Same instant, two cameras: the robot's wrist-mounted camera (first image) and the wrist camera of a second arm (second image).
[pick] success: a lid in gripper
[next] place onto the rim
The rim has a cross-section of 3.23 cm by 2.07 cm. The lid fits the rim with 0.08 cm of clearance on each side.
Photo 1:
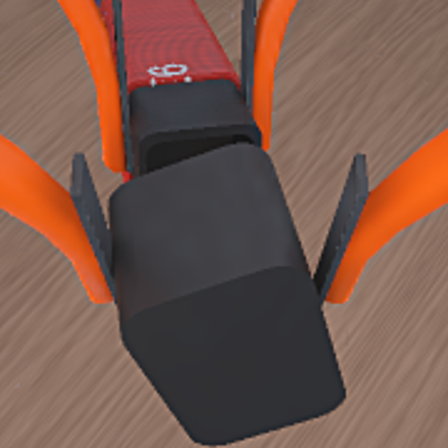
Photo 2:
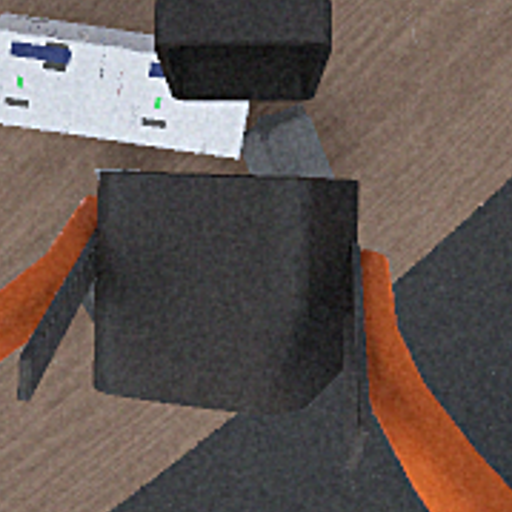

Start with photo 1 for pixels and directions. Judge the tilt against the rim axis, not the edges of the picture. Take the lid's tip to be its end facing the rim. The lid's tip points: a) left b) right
b
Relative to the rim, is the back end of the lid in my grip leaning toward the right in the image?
No
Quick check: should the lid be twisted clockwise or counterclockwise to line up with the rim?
clockwise
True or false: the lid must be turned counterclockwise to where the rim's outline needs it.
False
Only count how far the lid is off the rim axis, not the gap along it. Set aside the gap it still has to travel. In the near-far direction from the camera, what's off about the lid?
It's too near the camera.
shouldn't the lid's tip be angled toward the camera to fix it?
no
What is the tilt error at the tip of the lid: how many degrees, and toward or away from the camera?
6° toward the camera
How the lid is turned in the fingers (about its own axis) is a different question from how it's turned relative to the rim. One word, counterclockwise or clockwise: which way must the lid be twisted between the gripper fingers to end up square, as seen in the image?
clockwise
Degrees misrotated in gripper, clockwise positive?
-17°
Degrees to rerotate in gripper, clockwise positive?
+17°
